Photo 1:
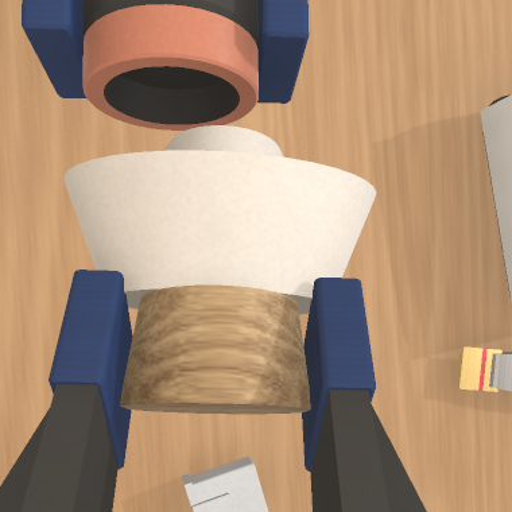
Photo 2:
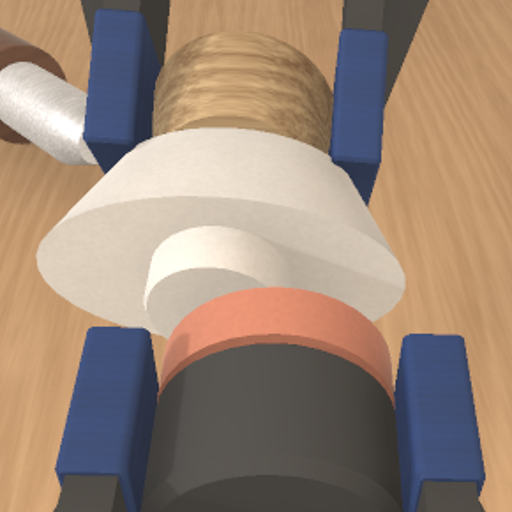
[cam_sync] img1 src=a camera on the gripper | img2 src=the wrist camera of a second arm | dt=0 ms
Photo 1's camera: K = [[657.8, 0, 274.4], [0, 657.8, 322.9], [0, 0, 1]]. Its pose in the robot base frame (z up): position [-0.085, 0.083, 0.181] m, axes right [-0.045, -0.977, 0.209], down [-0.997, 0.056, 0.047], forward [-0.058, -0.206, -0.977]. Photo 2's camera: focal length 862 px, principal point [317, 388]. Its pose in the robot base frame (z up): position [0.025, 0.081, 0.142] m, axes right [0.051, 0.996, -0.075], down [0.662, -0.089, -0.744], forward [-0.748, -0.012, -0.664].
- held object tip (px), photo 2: [216, 315]
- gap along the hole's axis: 9 mm
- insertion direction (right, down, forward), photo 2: [0.00, 0.76, -0.65]

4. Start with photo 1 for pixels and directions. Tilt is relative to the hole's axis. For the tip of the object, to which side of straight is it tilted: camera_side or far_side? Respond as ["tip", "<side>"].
["tip", "far_side"]

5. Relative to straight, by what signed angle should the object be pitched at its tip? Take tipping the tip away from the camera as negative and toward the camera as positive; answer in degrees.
+5°

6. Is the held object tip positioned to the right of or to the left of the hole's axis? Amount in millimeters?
8 mm right

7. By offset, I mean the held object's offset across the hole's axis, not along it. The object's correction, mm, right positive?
-8 mm
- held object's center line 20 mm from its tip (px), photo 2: [231, 205]

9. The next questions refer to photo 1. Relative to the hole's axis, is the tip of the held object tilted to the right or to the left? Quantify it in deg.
2° right
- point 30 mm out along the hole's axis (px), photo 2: [283, 210]
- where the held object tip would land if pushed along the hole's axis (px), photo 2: [211, 365]
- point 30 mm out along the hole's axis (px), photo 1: [173, 286]
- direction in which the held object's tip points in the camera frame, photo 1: [0.01, -0.98, 0.18]
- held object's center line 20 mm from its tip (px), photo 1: [220, 275]
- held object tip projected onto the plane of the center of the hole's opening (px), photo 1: [223, 99]
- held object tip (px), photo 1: [224, 152]
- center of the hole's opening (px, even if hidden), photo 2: [278, 367]
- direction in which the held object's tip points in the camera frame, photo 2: [-0.04, 0.82, -0.58]
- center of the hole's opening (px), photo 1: [172, 98]

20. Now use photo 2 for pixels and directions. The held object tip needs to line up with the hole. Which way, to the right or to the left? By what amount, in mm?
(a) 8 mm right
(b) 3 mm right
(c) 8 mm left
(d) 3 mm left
a

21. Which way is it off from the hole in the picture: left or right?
Left
